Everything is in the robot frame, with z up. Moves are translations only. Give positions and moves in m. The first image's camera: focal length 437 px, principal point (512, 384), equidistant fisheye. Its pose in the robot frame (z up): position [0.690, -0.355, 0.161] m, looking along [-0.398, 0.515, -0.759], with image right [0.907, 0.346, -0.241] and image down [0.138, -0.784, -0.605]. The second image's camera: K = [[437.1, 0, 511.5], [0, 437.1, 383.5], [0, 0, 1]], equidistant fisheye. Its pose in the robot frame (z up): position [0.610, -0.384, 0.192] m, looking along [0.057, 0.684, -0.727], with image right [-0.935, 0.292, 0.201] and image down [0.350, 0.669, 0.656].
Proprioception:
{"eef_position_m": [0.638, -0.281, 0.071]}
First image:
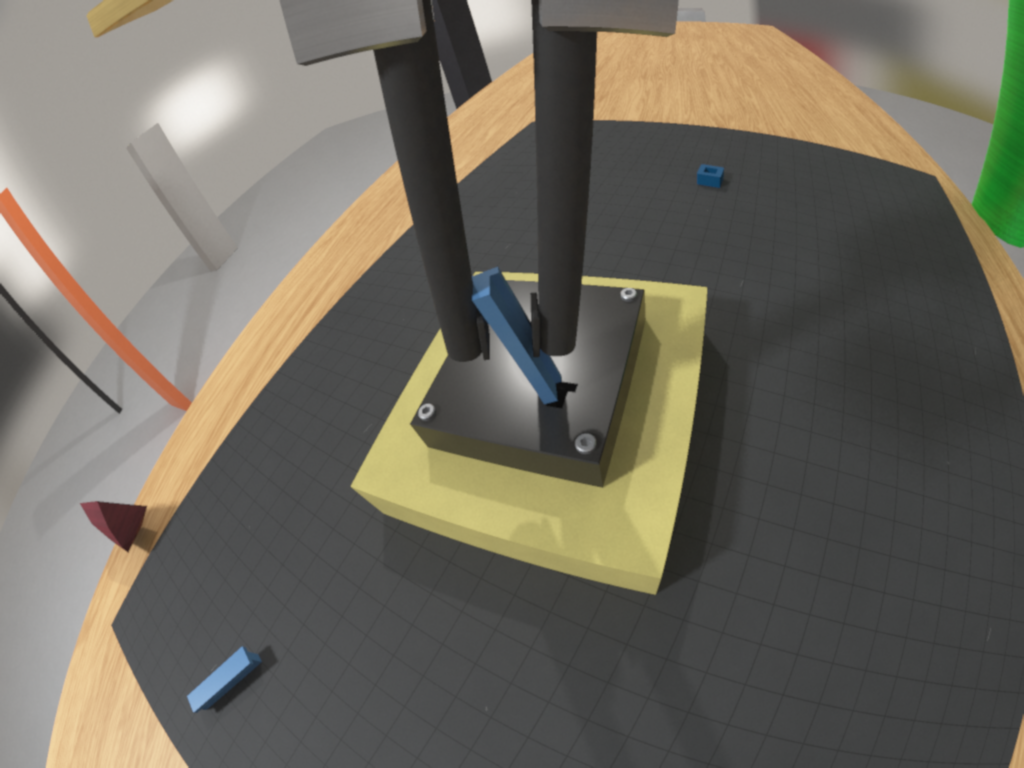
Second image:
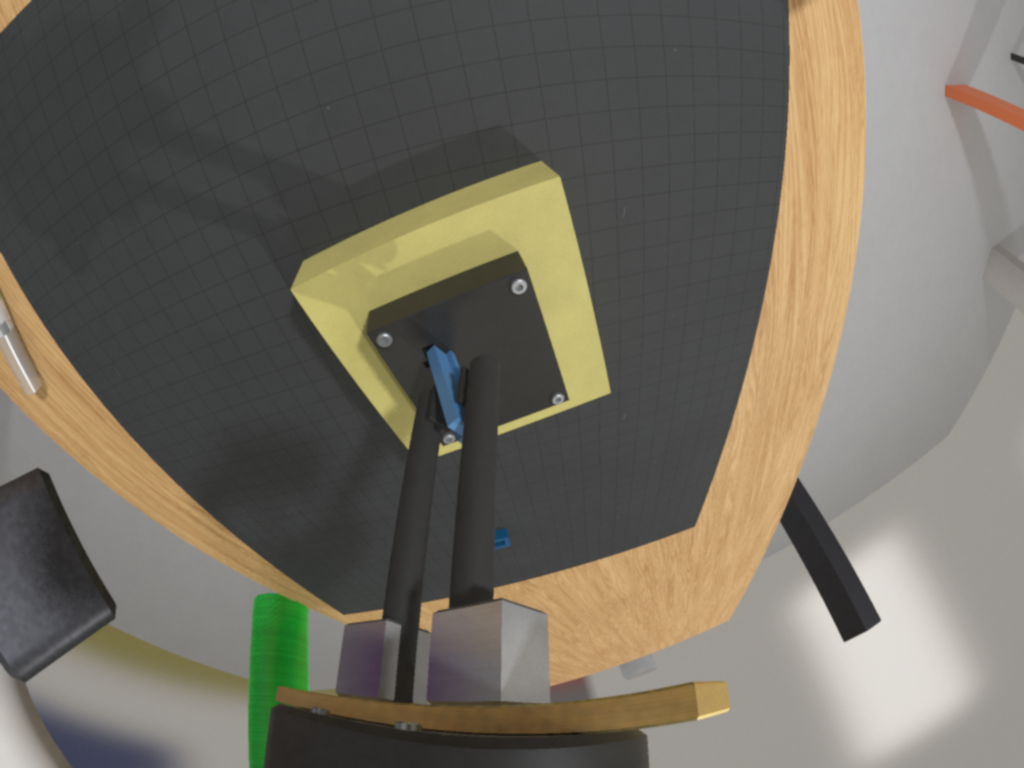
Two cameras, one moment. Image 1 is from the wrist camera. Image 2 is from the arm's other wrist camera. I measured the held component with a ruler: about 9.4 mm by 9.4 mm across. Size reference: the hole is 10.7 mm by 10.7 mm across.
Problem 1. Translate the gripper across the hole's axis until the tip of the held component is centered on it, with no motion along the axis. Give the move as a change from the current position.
[0.003, 0.000, 0.000]

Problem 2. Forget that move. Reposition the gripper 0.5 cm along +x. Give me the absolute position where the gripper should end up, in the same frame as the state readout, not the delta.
[0.643, -0.281, 0.071]
